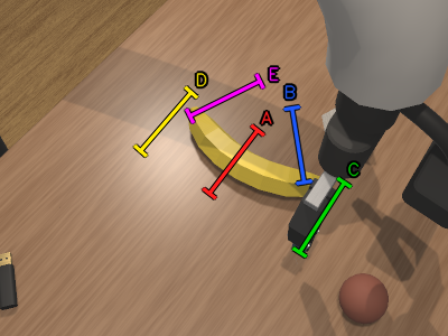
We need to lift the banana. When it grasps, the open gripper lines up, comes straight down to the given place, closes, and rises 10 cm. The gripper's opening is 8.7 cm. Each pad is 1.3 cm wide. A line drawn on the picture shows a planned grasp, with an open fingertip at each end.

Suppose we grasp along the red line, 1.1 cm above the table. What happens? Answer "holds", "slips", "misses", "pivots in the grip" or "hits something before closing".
holds
